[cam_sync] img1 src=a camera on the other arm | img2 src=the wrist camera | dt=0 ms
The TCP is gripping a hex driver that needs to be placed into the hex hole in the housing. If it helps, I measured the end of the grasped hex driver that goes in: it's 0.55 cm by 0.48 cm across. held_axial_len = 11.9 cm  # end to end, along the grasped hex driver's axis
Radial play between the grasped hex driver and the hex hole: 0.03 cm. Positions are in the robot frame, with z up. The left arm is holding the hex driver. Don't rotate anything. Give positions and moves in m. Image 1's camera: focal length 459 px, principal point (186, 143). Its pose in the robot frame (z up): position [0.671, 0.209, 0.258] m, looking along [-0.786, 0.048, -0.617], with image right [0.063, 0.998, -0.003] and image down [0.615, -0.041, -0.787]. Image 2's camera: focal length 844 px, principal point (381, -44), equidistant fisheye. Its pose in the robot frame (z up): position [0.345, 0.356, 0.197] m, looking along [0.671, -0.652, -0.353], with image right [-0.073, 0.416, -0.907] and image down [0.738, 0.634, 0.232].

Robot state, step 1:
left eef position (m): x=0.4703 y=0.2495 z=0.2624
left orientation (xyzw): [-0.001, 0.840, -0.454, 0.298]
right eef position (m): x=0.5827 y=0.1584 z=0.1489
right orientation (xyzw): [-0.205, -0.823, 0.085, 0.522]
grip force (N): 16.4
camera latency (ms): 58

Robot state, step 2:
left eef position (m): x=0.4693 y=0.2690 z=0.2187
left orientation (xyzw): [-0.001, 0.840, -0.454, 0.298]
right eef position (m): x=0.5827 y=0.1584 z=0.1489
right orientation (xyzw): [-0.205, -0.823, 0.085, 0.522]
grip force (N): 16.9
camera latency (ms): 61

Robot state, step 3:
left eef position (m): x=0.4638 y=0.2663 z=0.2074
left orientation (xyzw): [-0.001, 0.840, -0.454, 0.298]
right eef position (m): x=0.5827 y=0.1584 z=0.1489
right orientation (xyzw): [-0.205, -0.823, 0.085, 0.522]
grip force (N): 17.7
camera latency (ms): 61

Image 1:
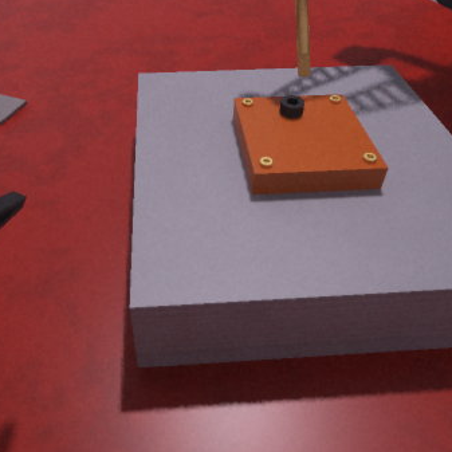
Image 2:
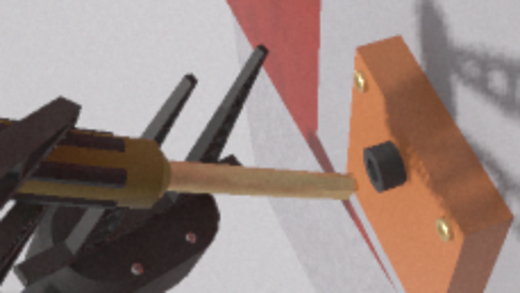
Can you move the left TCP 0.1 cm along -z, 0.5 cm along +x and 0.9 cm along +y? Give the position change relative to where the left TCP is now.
x=0.0050 y=0.0090 z=-0.0010
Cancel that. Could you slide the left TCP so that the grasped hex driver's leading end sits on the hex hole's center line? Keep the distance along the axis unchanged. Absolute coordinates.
x=0.4709 y=0.2605 z=0.2074
